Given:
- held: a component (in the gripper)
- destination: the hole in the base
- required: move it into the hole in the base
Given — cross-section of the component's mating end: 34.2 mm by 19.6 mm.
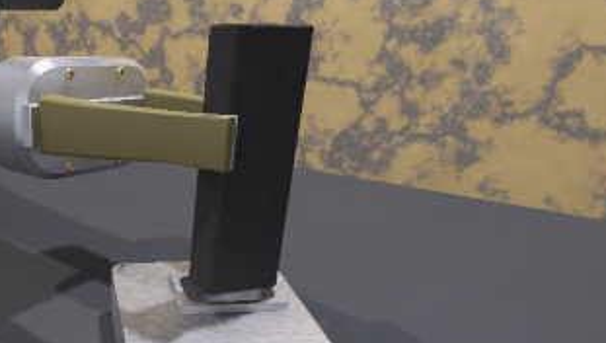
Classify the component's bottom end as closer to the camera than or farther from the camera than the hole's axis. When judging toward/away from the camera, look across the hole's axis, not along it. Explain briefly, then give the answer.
Leading end at (231, 283), hole at (226, 286)
Gap along the axis ≈ 4.8 mm
Pushed straight in, it lands at (230, 293)
Its miss has a component of 6.2 px closer to the camera
Scale that way ≈ 1.08 px/mm
Offset = 6.2 / 1.08 = 5.7 mm
=> Closer
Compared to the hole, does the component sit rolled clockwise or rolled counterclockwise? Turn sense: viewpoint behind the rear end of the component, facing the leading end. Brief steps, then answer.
Across its leading end, its midline runs from (198, 288) to (263, 279)
Matched to the hole, that would run from (194, 284) to (268, 283)
So it's rolled about 16° counterclockwise
=> Counterclockwise
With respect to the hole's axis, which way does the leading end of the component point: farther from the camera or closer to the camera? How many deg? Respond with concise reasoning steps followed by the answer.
If it were straight, the component would be seen about 62° from end-on
It's seen about 69° from end-on
Its rear end leans 69 - 62 = 7° farther from the camera, so its leading end points closer to the camera
=> Closer, 7 degrees
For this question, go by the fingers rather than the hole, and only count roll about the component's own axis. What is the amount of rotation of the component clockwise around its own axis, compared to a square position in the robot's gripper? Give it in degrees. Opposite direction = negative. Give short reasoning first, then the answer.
Across its leading end, its midline runs from (198, 288) to (263, 279)
Square in the fingers, that would run from (209, 293) to (251, 274)
So it's rolled about 26° clockwise
=> 26
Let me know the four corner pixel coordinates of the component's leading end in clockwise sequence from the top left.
(188, 280), (252, 272), (275, 287), (208, 295)
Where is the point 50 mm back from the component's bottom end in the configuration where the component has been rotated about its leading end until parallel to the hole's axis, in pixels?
(244, 171)
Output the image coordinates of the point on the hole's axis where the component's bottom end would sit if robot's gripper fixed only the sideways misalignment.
(227, 277)
